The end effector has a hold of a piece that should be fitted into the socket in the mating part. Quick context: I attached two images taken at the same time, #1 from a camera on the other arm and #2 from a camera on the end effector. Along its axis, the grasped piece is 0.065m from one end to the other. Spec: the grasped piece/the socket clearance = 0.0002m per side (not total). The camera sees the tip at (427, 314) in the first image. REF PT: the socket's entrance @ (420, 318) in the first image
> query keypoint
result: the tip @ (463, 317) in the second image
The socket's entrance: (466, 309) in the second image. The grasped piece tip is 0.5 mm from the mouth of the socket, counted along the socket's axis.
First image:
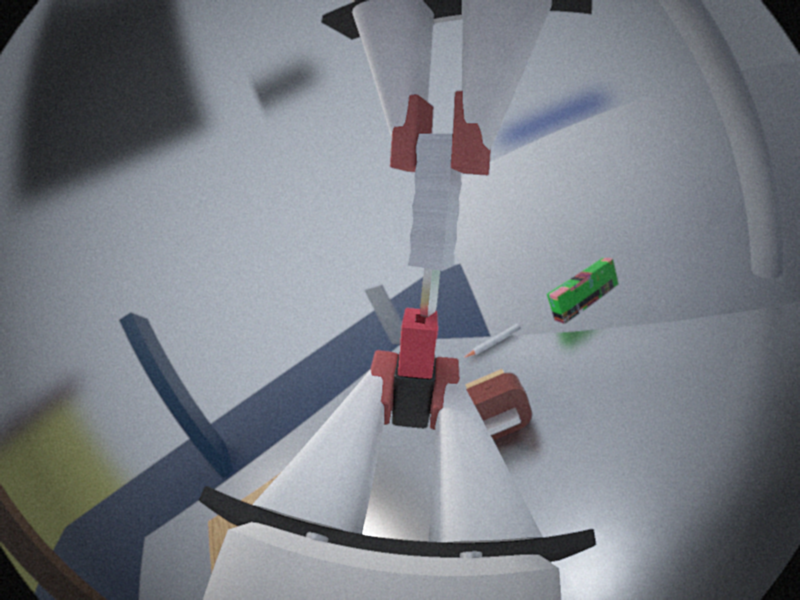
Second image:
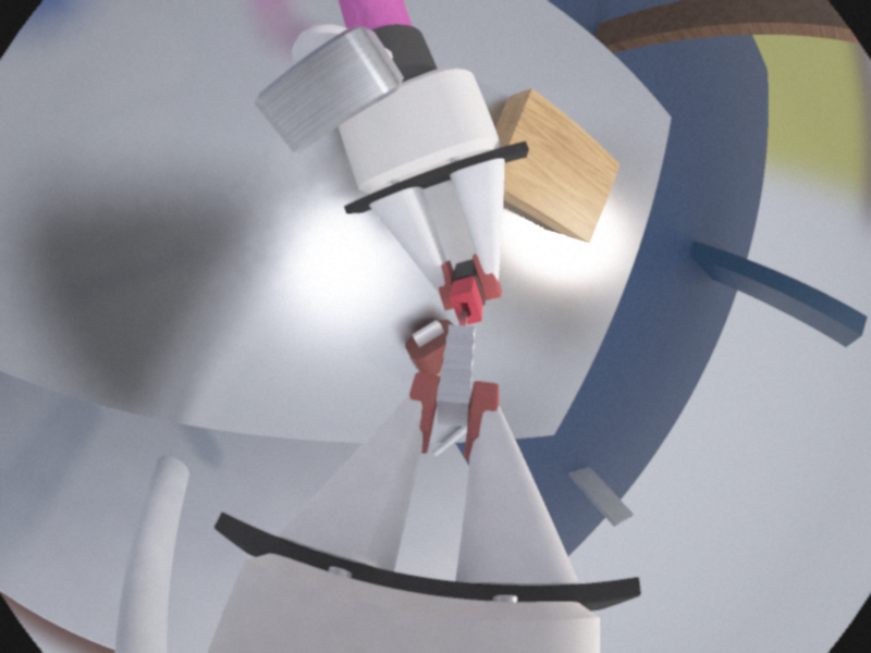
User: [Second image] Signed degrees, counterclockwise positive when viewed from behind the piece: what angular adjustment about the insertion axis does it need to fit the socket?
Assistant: +20

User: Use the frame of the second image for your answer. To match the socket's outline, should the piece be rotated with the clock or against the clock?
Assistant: against

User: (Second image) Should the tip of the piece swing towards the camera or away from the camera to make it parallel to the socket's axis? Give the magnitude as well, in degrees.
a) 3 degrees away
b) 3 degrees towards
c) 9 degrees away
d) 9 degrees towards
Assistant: a

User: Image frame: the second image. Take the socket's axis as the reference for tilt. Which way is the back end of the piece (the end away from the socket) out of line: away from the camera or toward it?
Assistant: Away from the camera

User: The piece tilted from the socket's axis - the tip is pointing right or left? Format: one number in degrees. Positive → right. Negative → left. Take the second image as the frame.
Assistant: -1

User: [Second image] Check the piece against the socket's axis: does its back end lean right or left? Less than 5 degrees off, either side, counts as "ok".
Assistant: ok

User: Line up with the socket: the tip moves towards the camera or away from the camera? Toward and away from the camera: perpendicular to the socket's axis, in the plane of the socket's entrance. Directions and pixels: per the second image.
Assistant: Towards
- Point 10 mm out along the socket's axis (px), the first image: (422, 292)
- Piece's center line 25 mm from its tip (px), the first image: (433, 247)
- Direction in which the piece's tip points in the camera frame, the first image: [-0.07, 0.96, 0.28]
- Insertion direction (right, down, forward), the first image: [-0.06, 0.94, 0.33]
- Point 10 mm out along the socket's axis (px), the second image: (464, 319)
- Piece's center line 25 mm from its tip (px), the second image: (460, 347)
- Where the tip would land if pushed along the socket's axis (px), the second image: (463, 316)
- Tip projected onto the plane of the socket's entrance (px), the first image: (427, 315)

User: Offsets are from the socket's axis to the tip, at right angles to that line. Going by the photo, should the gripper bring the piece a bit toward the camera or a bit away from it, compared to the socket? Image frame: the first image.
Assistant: A bit toward the camera, 3.7 mm.

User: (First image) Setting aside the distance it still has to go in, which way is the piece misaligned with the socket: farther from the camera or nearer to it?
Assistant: Farther
